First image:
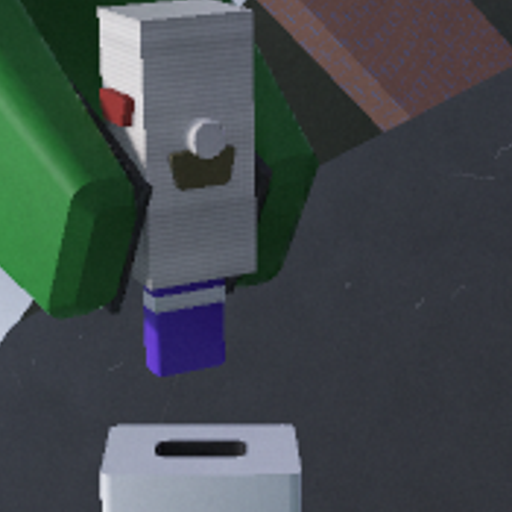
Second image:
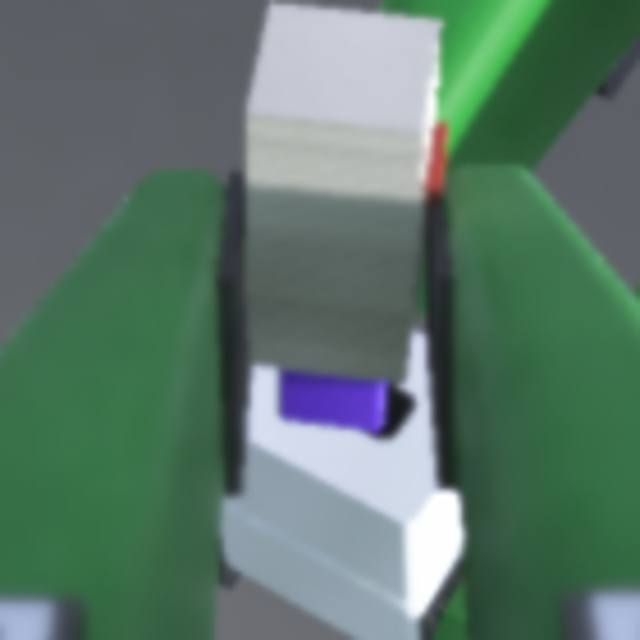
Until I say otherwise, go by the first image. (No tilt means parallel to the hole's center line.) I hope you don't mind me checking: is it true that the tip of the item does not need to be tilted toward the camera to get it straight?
No
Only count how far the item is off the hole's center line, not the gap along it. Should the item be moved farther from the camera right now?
No
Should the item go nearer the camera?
Yes
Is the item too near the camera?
No
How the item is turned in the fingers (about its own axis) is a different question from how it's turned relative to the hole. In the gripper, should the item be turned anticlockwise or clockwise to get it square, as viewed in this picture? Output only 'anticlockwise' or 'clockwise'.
anticlockwise
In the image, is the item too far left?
Yes
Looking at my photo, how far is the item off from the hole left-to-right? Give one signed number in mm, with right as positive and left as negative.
-1.5 mm
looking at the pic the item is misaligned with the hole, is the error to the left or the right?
to the left
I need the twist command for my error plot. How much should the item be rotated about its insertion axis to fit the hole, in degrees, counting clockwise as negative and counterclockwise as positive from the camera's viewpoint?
-25°
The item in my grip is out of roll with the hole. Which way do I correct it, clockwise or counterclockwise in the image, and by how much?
Clockwise, by 25°.
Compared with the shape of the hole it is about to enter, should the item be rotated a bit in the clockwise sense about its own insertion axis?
Yes
